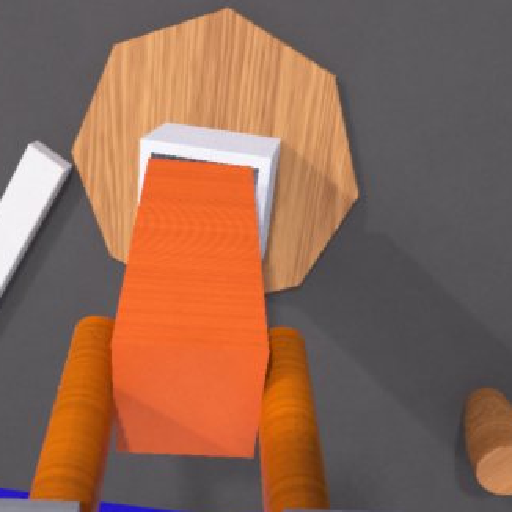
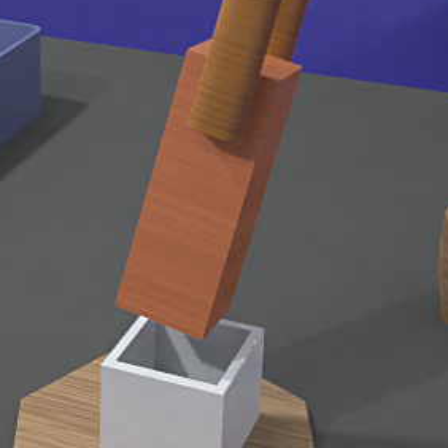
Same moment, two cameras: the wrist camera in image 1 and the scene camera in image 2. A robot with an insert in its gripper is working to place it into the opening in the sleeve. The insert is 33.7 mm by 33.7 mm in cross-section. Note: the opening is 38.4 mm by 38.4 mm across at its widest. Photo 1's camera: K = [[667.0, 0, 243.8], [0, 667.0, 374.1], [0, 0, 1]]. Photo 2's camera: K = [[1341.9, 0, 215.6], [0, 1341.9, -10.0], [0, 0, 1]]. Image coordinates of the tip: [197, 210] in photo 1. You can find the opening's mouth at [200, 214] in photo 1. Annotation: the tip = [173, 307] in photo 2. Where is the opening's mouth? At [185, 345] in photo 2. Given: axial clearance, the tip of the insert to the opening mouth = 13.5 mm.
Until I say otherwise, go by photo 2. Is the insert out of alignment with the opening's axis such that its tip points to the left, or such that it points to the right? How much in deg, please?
13° left

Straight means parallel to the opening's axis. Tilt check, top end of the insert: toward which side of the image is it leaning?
Right

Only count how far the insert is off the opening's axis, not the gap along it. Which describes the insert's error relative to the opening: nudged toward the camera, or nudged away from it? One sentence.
It's nudged away from the camera.

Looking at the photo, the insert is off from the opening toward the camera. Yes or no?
No

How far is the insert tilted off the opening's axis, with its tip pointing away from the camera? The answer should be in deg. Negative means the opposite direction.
-6

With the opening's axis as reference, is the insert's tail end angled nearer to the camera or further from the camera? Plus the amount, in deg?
6° further

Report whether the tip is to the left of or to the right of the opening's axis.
Left

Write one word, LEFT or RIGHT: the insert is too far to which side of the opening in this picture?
LEFT
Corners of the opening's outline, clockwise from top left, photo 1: [150, 152], [259, 168], [246, 272], [145, 256]
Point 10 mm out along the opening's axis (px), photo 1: [194, 222]
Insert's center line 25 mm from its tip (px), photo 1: [195, 247]
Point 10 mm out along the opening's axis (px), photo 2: [186, 321]
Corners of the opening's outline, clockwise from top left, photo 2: [156, 308], [251, 330], [217, 385], [115, 360]
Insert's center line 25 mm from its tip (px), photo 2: [191, 244]
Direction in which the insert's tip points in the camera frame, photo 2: [-0.27, 0.95, 0.18]
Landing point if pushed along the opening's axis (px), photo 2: [172, 340]
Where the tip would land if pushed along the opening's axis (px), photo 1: [205, 199]
